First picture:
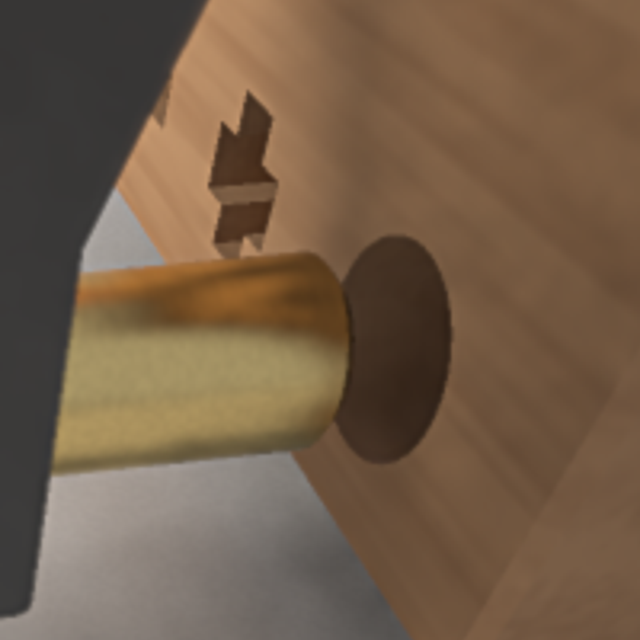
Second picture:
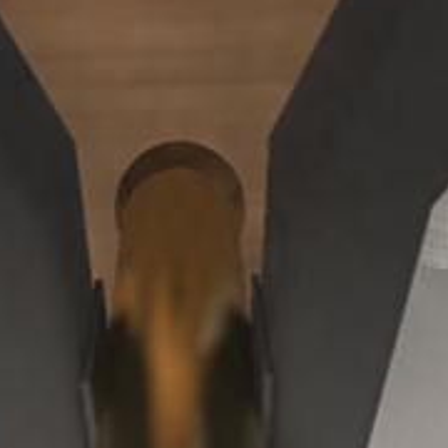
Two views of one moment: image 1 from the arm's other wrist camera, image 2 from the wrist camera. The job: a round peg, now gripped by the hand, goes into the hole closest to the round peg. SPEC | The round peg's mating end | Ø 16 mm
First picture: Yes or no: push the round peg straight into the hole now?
Yes. It's lined up and straight, so push it straight in.
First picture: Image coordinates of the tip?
(310, 352)
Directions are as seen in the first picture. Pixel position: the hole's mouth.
(382, 353)
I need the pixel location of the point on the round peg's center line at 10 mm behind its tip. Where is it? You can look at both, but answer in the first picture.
(195, 364)
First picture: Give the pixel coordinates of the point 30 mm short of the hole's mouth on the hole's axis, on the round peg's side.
(39, 388)
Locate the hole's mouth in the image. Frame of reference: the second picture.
(180, 213)
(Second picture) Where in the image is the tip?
(179, 227)
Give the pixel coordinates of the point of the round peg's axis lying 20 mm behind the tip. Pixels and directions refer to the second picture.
(179, 302)
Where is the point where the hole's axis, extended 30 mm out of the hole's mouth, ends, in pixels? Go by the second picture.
(179, 323)
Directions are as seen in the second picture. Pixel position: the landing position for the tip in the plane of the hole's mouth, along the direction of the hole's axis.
(179, 207)
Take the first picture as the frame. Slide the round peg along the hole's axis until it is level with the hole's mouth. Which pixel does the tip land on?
(385, 344)
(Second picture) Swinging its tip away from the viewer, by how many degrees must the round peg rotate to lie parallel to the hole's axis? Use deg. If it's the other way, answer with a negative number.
0
